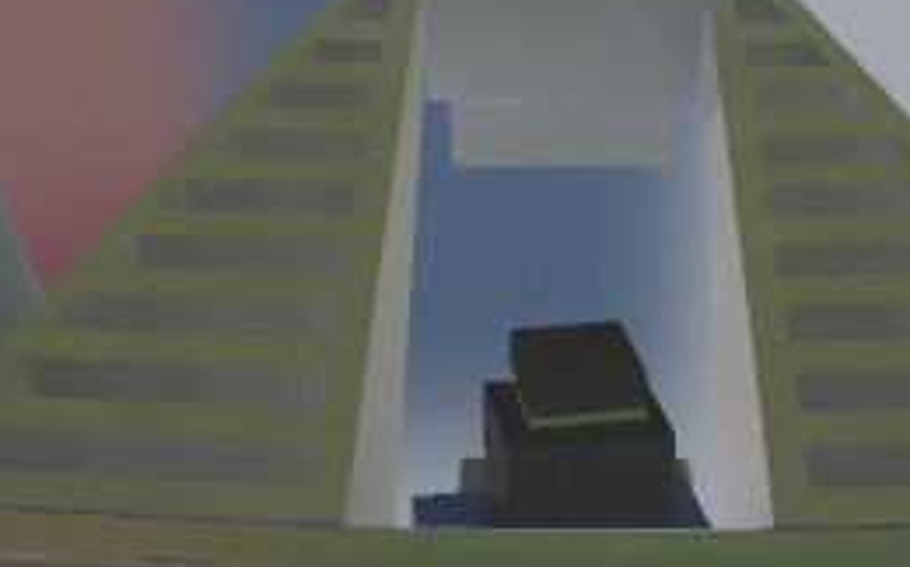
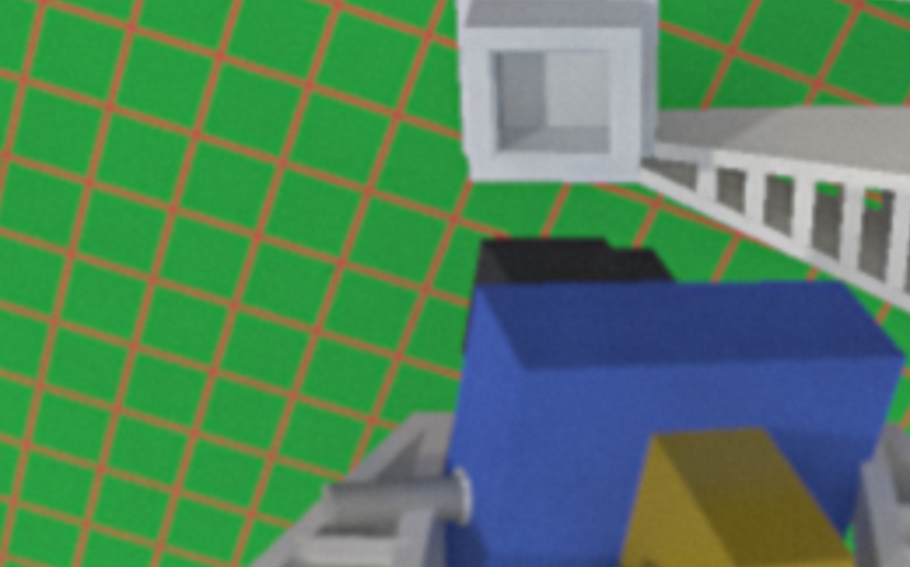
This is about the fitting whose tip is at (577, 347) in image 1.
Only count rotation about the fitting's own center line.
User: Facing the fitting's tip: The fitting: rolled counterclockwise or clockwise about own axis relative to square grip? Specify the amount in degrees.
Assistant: Counterclockwise, 12°
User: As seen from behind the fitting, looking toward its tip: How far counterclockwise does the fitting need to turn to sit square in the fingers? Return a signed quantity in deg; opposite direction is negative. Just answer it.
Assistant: 12
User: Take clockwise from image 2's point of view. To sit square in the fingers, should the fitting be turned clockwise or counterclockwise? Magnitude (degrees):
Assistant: Counterclockwise, 12°
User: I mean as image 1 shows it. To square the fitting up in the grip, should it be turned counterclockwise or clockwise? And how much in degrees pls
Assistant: Clockwise, 12°
